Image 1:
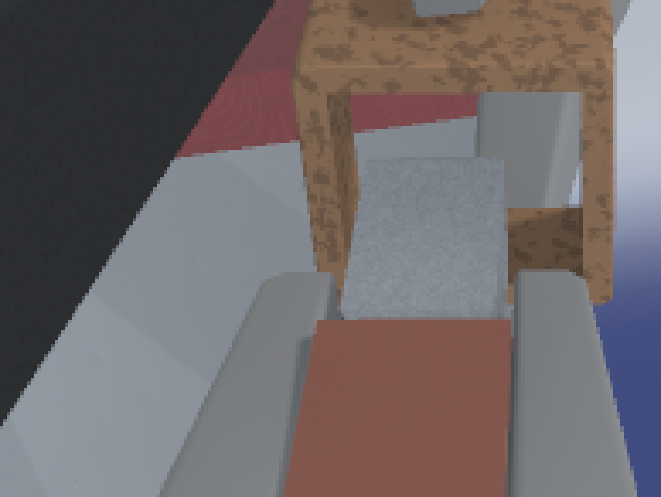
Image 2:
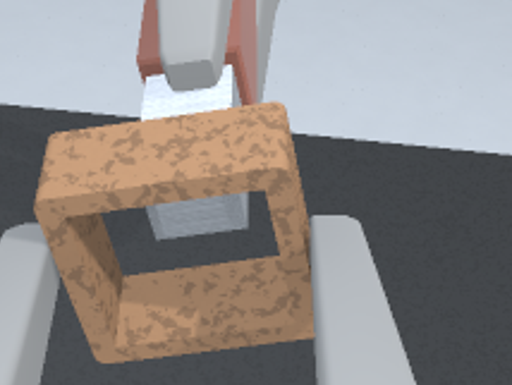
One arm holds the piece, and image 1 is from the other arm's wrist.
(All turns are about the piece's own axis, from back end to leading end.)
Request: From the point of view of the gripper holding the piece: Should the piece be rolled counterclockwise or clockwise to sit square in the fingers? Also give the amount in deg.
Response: Clockwise, 8°
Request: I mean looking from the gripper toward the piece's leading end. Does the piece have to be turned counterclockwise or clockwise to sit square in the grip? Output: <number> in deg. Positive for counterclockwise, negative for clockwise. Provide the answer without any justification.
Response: -8
